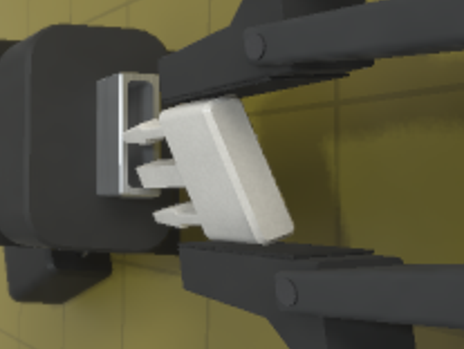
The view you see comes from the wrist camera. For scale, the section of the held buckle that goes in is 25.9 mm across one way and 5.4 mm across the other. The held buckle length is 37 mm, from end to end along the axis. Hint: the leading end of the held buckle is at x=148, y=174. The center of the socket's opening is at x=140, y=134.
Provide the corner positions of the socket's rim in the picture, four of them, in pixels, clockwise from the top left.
x=127, y=79, x=152, y=81, x=153, y=189, x=127, y=187

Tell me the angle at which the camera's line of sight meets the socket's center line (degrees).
30°

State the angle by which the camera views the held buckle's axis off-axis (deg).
29°

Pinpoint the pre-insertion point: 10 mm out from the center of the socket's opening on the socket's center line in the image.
x=163, y=129

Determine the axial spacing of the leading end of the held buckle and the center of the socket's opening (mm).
0.9 mm

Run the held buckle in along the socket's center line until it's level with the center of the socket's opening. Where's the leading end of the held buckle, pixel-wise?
x=146, y=174

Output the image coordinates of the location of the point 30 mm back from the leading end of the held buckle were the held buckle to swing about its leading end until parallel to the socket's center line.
x=229, y=167

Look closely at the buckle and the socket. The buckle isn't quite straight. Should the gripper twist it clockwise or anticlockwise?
clockwise

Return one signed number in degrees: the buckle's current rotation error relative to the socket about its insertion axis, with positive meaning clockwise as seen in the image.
-23

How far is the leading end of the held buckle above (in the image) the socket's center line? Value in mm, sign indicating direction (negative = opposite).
-10.1

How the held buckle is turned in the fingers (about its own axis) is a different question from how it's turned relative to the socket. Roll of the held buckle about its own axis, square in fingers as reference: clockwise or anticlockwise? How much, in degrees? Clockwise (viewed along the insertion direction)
anticlockwise, 16°

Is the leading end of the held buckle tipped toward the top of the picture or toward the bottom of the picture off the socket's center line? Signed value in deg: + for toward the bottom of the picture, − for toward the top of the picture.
-1

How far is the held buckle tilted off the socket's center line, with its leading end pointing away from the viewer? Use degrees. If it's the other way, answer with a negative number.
+1

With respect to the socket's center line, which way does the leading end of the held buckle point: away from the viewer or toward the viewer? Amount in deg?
away, 1°

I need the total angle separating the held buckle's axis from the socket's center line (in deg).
1°
